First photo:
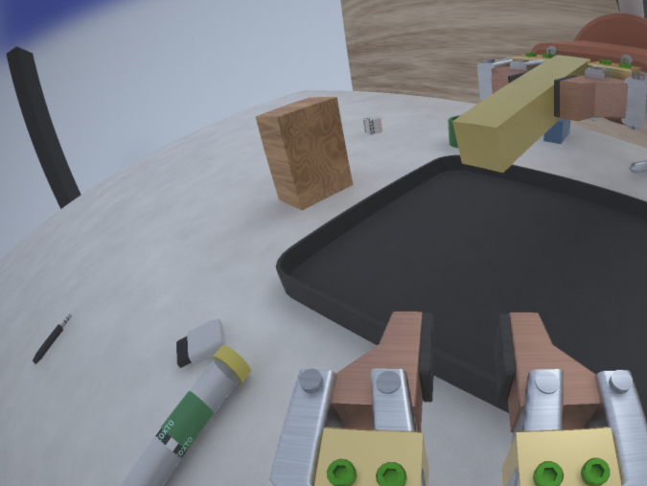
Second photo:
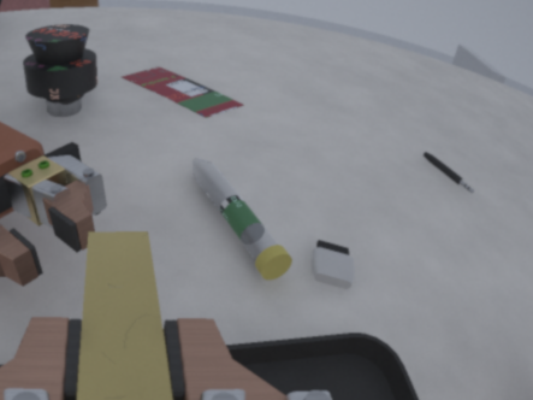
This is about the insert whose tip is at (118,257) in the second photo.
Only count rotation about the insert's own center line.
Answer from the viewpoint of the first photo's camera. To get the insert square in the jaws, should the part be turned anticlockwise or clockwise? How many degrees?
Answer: anticlockwise, 1°
